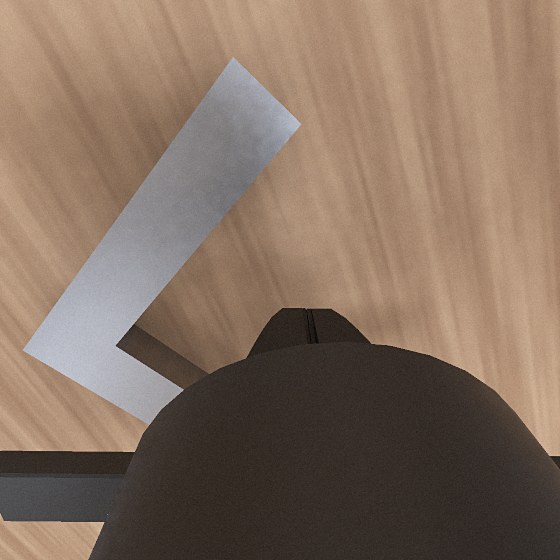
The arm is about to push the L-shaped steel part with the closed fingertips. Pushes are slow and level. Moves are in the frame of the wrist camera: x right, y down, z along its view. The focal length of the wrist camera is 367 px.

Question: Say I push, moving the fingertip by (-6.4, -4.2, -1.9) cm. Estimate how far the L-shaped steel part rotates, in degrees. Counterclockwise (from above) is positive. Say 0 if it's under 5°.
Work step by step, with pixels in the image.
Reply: The push goes from (306, 316) to (115, 194).
In the image, it goes mostly left.
The center of mass is at (157, 296).
The push's line passes above the center of mass.
Pushing left, above the center of mass, turns it counterclockwise.
Answer: 31
